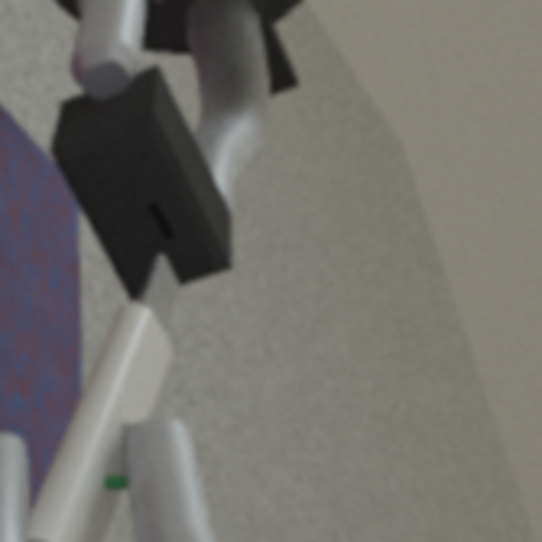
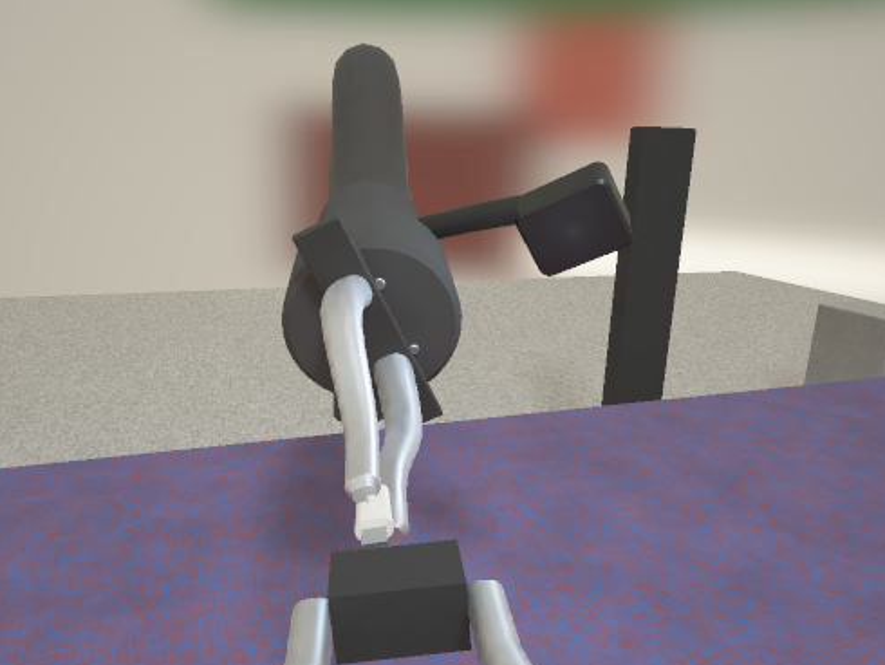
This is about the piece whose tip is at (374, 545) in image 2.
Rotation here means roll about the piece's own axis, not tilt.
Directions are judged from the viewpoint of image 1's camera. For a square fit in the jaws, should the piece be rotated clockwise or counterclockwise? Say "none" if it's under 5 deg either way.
Clockwise
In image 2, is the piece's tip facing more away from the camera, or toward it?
Toward
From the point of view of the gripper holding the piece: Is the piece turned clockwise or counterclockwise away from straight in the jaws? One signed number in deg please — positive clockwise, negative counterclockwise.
-21
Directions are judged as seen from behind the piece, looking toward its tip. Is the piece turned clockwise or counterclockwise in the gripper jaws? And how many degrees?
Counterclockwise, 21 deg
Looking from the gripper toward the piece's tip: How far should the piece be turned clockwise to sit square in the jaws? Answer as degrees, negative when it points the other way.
21
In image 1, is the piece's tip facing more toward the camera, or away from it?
Away
